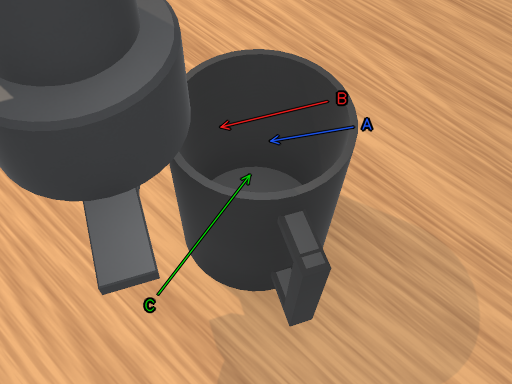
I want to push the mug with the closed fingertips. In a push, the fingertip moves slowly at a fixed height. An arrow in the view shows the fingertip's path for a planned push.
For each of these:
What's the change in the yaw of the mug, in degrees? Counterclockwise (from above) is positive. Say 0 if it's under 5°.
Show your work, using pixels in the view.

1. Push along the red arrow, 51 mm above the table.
Center of mass: (260, 195)
Path: (327, 101) to (221, 127)
Looking along the push, its line passes 42 mm right of the center of mass.
Pushing on the right turns it counterclockwise.
Answer: 42
